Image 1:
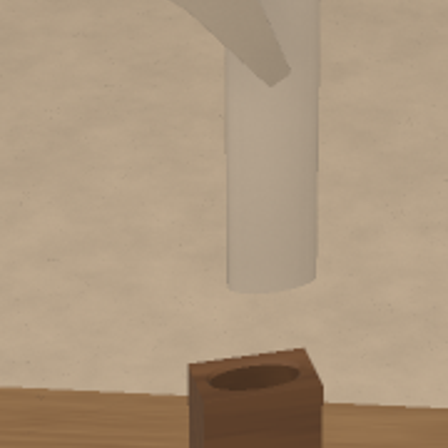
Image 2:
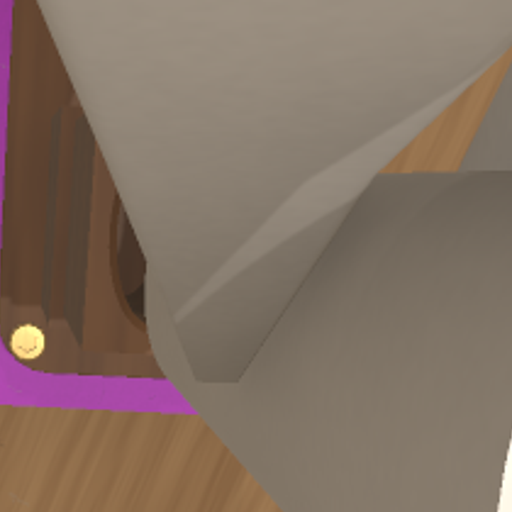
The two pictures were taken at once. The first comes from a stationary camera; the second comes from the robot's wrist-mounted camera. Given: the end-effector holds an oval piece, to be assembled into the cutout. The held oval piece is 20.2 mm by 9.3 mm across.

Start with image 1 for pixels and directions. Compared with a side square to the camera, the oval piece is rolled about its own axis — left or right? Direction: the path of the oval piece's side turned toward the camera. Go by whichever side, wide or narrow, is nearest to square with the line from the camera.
right
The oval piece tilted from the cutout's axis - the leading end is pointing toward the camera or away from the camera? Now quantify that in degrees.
0°
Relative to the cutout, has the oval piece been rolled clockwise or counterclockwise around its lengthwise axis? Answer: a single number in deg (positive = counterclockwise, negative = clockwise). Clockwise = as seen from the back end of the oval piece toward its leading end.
1
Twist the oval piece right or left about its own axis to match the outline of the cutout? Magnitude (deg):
left, 1°
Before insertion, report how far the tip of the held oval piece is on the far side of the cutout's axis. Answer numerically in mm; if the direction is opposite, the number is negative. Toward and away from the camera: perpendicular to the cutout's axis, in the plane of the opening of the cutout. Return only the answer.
1.5
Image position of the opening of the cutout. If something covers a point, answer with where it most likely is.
(254, 374)
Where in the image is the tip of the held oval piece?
(271, 281)
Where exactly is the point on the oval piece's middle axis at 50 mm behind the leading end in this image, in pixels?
(272, 75)
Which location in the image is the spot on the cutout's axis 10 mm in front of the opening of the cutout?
(254, 337)
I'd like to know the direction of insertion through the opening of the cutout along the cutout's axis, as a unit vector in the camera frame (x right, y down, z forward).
[0.06, 0.81, 0.58]
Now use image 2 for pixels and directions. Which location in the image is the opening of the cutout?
(162, 233)
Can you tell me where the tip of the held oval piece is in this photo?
(193, 284)
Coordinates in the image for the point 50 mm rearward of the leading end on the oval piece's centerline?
(305, 343)
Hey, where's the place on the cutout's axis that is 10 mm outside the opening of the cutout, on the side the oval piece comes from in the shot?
(173, 236)
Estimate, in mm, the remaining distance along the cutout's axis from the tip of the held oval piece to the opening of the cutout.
23.5 mm
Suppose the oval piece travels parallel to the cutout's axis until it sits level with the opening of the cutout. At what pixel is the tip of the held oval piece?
(164, 269)
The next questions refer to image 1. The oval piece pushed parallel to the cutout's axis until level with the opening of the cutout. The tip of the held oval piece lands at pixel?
(271, 370)
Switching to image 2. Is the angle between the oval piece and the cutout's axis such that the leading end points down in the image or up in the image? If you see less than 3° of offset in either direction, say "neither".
neither
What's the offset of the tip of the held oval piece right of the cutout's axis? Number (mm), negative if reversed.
0.3
